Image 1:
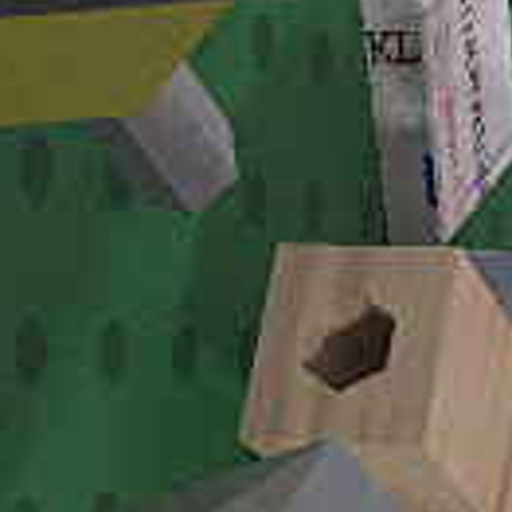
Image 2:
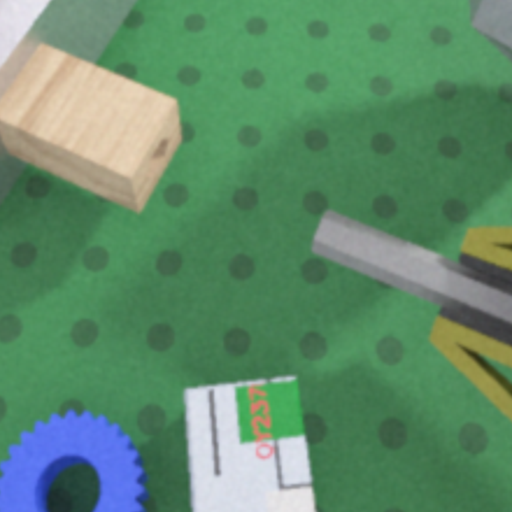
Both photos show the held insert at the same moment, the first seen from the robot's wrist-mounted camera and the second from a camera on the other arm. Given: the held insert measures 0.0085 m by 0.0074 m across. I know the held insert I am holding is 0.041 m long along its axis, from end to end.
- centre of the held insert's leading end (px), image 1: (187, 166)
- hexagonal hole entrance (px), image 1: (348, 342)
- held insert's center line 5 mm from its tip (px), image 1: (165, 135)
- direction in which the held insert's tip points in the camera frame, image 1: [0.39, 0.25, 0.88]
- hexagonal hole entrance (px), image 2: (157, 157)
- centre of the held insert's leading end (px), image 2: (319, 230)
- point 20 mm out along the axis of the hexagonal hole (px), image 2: (248, 197)
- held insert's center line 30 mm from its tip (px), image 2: (472, 293)
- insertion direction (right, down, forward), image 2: [-0.91, -0.36, 0.21]
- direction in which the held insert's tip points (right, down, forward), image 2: [-0.91, -0.33, 0.26]
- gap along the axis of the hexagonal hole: 35.0 mm
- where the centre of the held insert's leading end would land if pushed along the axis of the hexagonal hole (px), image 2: (158, 159)
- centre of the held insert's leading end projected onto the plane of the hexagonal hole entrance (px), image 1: (339, 343)

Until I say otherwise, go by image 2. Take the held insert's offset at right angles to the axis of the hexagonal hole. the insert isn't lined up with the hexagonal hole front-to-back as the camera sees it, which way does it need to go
forward, toward the camera

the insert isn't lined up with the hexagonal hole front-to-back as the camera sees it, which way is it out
back, away from the camera

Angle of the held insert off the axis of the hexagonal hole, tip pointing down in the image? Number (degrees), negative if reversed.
+1

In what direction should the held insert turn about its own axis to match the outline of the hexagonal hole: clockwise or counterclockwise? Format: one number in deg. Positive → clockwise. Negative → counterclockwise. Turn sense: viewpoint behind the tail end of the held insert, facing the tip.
+19

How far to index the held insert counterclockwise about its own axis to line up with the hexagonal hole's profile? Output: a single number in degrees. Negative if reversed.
-19

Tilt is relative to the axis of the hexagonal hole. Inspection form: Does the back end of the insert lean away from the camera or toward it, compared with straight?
The back end leans 3° toward the camera.

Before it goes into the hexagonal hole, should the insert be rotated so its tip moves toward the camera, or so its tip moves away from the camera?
It should be rotated so its tip moves toward the camera.
